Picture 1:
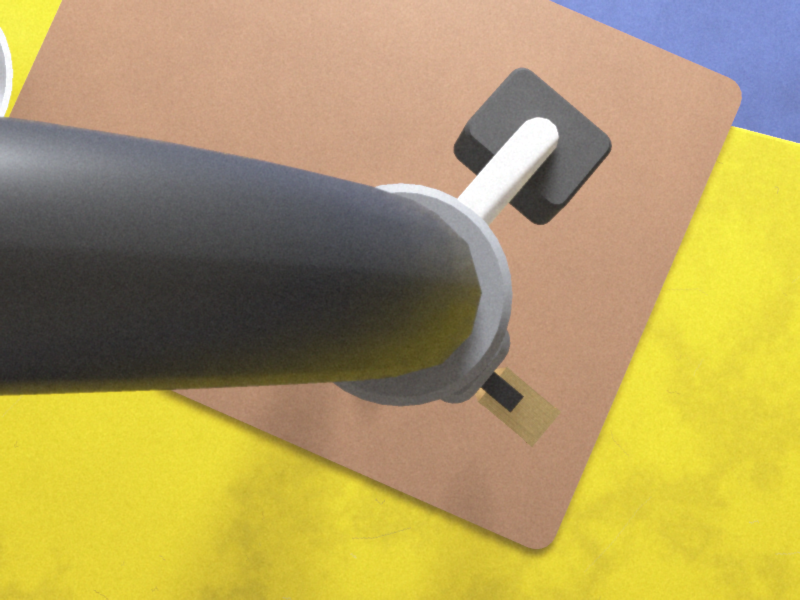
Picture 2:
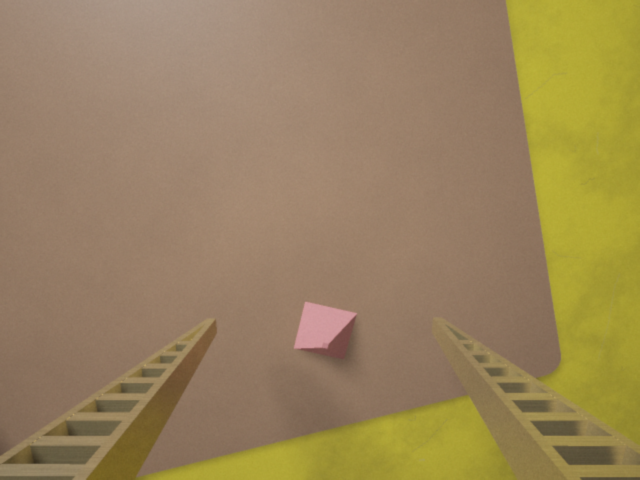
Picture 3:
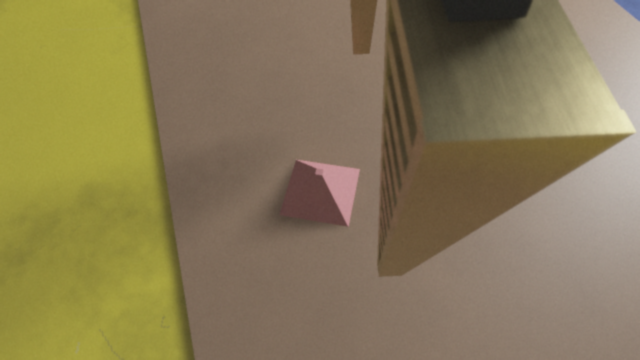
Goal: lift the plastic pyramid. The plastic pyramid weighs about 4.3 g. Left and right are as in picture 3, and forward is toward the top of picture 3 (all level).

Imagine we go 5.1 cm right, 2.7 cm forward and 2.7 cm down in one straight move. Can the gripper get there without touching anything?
Yes
